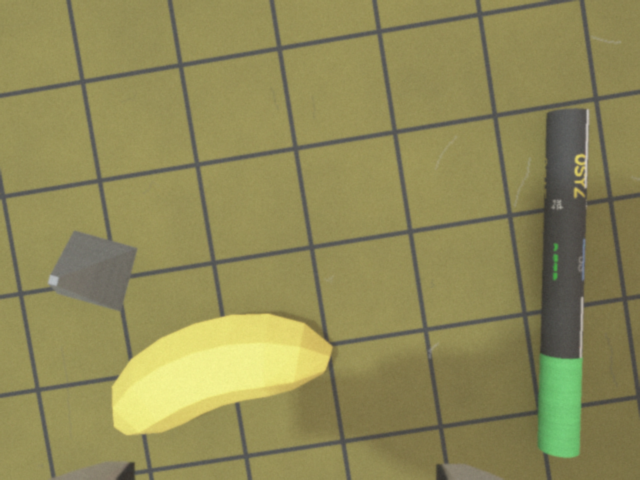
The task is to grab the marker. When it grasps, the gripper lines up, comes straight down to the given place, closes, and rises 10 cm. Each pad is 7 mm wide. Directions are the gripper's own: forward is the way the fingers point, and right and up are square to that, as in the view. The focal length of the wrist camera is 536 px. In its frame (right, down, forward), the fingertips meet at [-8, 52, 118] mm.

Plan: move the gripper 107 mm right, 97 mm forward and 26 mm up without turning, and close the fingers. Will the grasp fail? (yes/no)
yes

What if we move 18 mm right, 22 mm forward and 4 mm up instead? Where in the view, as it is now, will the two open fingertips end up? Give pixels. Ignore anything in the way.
[233, 423] and [487, 425]
